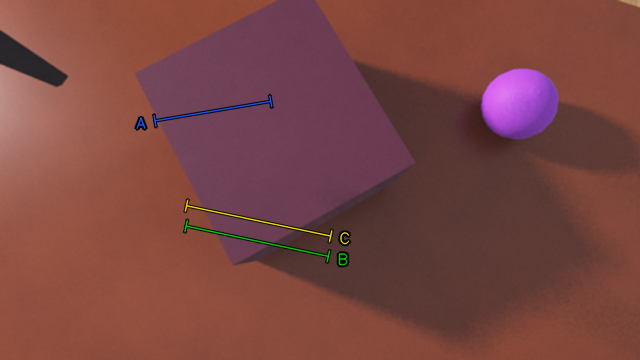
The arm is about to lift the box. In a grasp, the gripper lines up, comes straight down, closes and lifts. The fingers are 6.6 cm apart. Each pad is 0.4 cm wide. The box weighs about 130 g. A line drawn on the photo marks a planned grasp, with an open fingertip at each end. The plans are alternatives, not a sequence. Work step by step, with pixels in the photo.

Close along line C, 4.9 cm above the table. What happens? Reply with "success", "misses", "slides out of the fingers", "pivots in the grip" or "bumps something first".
Open fingertips: [186, 205] and [330, 236]
Way in: clear.
The fingers overlap it by 1.0 cm from their tips.
They meet a corner or a slope.
That's too steep for friction to hold.
Answer: slides out of the fingers

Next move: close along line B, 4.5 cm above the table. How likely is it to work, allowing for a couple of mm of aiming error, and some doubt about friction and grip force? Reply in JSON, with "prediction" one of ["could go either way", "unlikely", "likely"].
Open fingertips: [186, 226] and [328, 256]
Way in: clear.
The fingers overlap it by 1.4 cm from their tips.
They meet a corner or a slope.
That's too steep for friction to hold.
Answer: {"prediction": "unlikely"}
